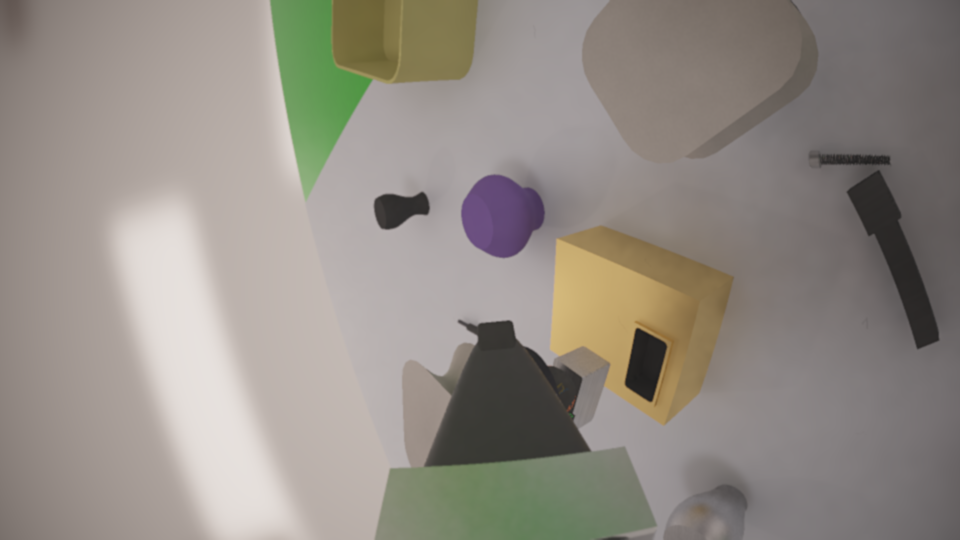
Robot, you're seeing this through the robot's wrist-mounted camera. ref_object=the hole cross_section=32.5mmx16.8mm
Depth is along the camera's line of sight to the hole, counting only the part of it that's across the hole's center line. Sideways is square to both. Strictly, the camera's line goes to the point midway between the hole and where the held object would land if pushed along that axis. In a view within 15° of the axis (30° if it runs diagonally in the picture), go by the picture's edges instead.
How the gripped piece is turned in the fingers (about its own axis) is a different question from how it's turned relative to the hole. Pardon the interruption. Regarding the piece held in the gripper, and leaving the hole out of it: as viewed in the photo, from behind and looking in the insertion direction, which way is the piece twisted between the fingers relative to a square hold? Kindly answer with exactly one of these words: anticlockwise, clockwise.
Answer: clockwise
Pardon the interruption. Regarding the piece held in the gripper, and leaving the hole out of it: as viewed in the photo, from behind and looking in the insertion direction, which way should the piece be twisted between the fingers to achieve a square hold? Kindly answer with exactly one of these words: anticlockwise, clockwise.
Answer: anticlockwise
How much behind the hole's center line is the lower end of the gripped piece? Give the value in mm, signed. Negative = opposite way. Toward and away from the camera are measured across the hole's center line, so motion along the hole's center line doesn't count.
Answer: 4.4
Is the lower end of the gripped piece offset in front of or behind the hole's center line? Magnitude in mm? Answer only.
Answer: 4.4 mm behind
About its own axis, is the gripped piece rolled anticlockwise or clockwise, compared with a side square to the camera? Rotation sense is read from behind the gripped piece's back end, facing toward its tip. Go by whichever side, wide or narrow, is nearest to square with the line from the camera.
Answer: Anticlockwise
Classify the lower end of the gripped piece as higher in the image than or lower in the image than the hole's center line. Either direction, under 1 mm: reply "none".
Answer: Higher
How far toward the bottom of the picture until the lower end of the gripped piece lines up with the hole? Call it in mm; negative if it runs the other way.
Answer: 6.7
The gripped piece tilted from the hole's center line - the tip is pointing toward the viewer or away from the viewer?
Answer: Away
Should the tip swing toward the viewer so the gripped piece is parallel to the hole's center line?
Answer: Yes
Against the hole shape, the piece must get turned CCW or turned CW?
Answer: CCW
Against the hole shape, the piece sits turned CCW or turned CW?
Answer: CW
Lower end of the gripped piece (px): (589, 383)
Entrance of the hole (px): (644, 366)
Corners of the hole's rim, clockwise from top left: (635, 326), (668, 343), (652, 404), (623, 385)
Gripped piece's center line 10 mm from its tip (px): (572, 392)
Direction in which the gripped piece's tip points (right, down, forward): [0.80, -0.19, 0.57]
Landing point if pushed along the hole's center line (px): (630, 357)
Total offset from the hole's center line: 8.0 mm
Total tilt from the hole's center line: 6°
